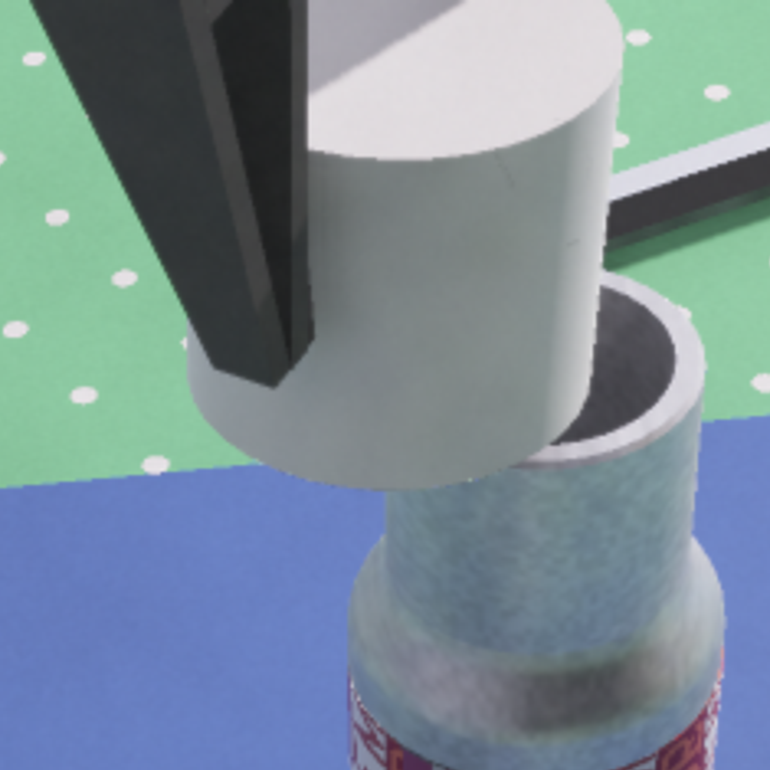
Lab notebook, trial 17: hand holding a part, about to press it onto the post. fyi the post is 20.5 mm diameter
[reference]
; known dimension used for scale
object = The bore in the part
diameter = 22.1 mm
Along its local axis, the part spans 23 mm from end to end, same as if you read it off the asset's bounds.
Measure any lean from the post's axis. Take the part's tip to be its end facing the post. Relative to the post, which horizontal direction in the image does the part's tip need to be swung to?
Right

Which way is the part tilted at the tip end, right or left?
Left

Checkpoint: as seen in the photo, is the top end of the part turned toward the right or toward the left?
right

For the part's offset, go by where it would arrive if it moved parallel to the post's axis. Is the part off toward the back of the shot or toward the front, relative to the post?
Toward the front

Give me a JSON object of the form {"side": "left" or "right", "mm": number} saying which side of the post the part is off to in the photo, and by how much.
{"side": "left", "mm": 9.7}

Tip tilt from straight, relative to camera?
4° toward the camera.
